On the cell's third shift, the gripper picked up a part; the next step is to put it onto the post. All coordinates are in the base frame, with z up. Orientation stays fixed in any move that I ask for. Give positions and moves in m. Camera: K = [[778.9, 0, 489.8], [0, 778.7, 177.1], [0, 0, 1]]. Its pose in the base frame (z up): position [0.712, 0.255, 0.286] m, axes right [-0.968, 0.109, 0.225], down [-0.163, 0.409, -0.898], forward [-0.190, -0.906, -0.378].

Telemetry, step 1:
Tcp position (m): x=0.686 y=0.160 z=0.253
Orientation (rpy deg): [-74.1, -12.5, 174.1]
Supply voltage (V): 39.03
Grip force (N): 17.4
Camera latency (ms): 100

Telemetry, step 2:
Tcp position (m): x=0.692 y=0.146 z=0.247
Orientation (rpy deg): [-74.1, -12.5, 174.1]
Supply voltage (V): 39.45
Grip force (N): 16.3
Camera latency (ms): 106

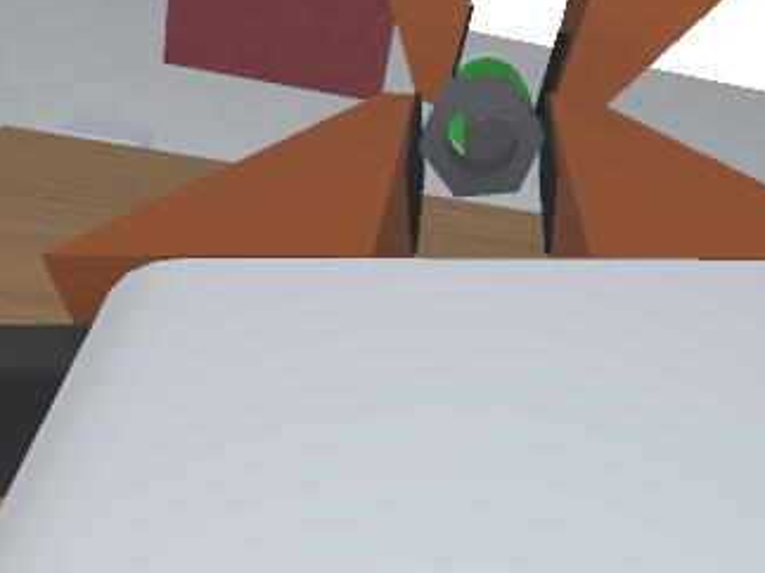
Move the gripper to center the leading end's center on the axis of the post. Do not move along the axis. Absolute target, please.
x=0.690 y=0.147 z=0.244
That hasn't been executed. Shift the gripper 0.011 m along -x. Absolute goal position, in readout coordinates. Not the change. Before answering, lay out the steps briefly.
Now at x=0.692 y=0.146 z=0.247
Move by x=-0.011 y=0.000 z=0.000
x: 0.692 - 0.011 = 0.681
y: 0.146 + 0.000 = 0.146
z: 0.247 + 0.000 = 0.247
So: x=0.681 y=0.146 z=0.247
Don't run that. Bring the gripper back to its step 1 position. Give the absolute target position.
x=0.686 y=0.160 z=0.253
